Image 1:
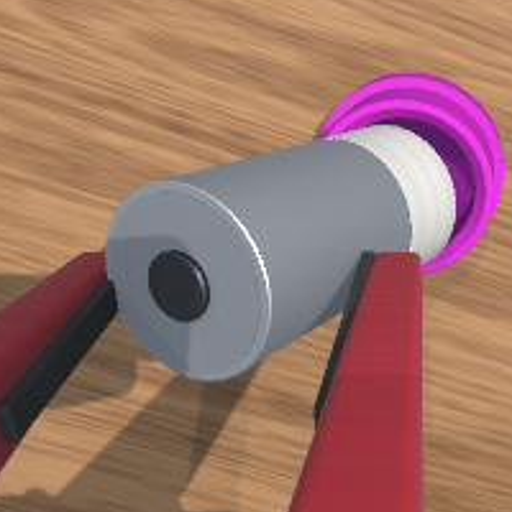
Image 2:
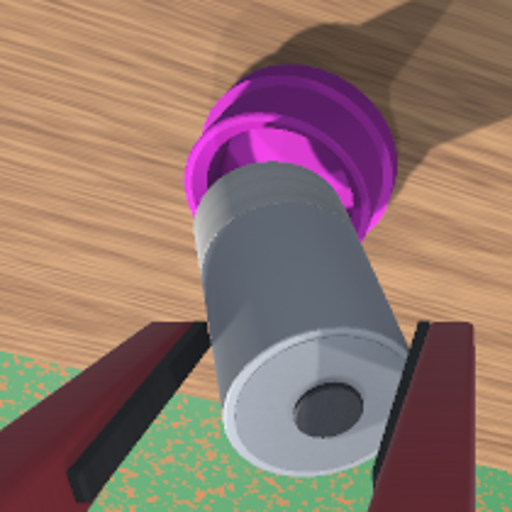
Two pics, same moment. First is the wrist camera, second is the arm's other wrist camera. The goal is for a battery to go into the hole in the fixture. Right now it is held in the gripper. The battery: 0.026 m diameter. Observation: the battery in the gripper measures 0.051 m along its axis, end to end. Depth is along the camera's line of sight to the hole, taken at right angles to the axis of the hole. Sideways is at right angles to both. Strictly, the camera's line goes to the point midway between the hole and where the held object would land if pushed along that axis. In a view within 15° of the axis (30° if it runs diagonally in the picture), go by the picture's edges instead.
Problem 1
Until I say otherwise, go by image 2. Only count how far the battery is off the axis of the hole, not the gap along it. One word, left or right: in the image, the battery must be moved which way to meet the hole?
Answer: left

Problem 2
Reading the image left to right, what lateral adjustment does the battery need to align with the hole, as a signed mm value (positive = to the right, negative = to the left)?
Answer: -1.6 mm

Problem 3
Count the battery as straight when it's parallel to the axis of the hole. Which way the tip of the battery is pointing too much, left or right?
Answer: It points too much to the left.
